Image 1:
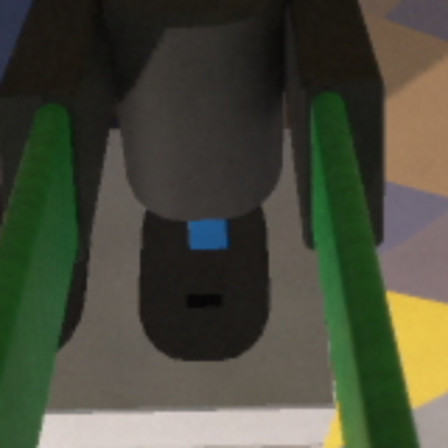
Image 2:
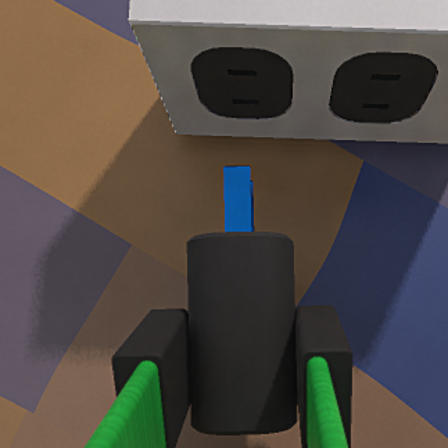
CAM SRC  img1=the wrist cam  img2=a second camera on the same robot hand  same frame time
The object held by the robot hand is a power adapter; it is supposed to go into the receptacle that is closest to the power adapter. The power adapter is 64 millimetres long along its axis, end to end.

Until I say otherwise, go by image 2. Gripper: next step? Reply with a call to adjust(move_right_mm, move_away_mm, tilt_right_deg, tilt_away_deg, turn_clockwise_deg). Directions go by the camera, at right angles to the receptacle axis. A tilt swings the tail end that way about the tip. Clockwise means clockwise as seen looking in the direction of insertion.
adjust(0.2, -0.2, -4, -7, 0)
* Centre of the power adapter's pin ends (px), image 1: [208, 207]
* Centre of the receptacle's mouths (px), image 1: [204, 262]
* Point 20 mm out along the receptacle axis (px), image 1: [206, 216]
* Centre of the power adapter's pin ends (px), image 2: [239, 174]
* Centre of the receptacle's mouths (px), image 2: [243, 88]
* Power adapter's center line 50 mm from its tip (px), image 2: [243, 372]
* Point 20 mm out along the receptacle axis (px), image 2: [240, 161]
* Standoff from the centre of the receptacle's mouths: 23.1 mm
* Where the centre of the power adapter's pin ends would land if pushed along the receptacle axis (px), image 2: [243, 88]
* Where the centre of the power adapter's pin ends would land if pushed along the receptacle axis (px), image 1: [205, 260]
